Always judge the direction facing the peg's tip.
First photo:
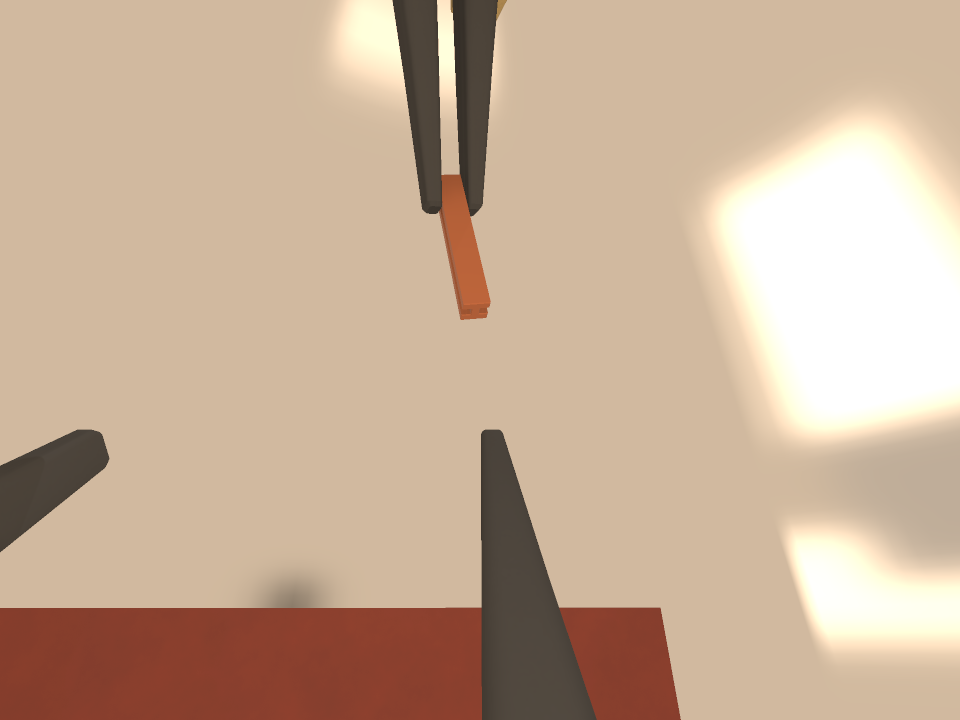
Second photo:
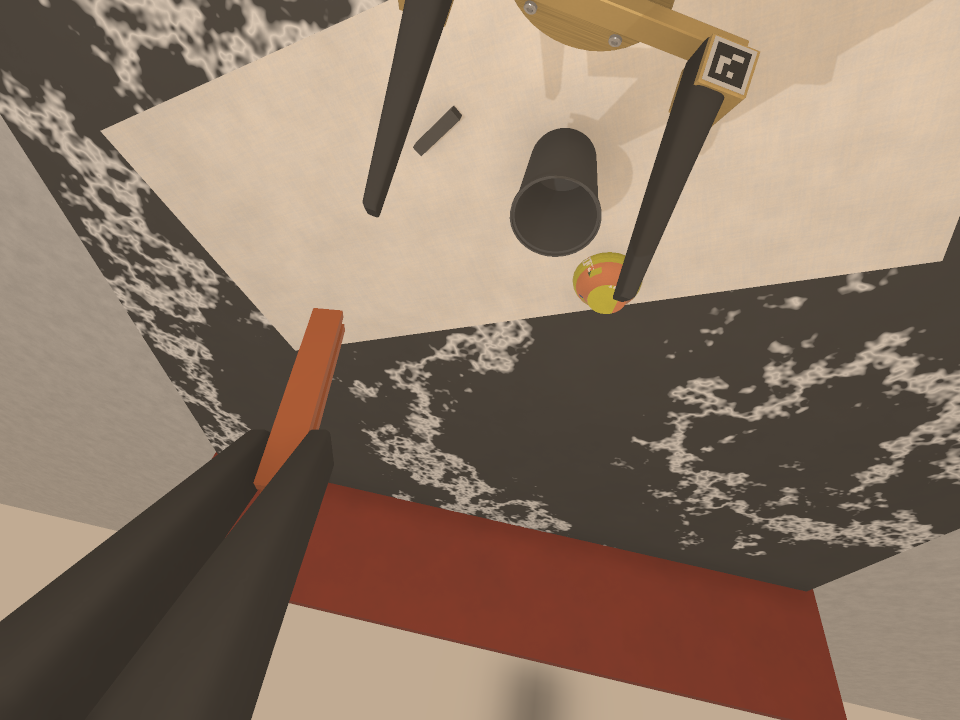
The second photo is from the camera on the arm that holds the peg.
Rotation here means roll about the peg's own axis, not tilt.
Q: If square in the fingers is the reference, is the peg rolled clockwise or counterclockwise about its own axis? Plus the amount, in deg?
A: Counterclockwise, 7 deg
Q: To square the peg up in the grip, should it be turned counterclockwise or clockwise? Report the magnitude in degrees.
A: Clockwise, 7 deg
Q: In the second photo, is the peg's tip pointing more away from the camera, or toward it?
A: Away
